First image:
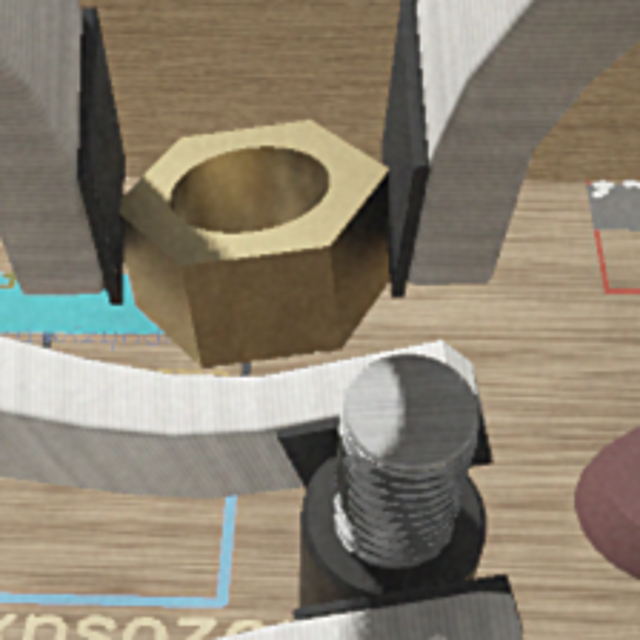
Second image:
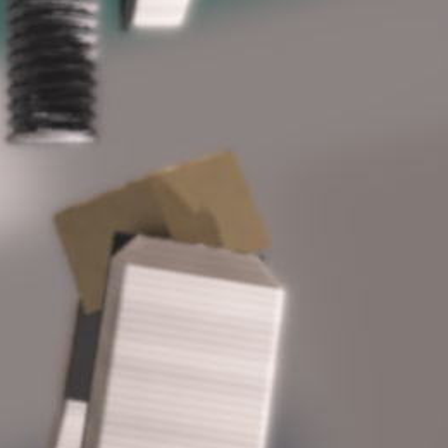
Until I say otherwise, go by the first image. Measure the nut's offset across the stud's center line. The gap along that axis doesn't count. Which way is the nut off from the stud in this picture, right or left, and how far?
Left, 10.6 mm
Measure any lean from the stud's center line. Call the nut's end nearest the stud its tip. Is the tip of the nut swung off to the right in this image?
Yes.
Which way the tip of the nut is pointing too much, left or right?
It points too much to the right.
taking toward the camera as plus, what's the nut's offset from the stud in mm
-6.0 mm
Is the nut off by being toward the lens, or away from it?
Away from the lens, 6.0 mm.
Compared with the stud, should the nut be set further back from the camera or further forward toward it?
Further forward
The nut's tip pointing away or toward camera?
toward
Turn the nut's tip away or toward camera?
away
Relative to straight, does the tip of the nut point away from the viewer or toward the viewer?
toward
